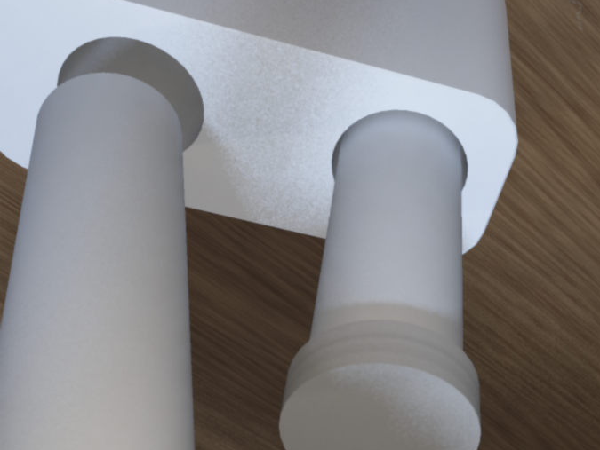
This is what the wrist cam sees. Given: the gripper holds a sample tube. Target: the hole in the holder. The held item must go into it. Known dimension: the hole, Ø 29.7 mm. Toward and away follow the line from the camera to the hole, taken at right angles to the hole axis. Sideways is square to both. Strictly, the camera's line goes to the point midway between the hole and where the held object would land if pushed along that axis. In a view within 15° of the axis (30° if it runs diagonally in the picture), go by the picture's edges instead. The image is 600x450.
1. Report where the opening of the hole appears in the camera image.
(131, 102)
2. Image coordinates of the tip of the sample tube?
(110, 132)
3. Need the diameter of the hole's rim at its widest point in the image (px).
153 px
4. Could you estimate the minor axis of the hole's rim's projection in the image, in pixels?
117 px
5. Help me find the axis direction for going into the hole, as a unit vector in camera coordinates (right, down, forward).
[0.00, -0.66, 0.75]
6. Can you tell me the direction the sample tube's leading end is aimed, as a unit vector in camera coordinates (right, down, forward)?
[-0.23, -0.63, 0.74]
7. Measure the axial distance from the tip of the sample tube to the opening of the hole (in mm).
13 mm
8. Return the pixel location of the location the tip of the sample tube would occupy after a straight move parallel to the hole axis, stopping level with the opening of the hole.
(127, 97)
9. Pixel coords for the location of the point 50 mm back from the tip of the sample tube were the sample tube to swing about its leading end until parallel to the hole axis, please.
(26, 304)
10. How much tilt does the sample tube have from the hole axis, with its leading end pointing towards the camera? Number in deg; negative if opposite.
-8
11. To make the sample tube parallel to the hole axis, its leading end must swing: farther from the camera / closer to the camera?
Closer
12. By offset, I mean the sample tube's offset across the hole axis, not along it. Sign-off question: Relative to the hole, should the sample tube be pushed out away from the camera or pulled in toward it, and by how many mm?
Out away from the camera, 1 mm
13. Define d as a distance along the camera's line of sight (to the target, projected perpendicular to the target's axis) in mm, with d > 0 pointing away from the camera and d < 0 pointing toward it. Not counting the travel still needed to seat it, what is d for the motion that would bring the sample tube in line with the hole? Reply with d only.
1
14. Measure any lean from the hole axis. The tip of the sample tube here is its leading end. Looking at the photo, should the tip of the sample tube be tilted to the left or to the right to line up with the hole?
To the right.
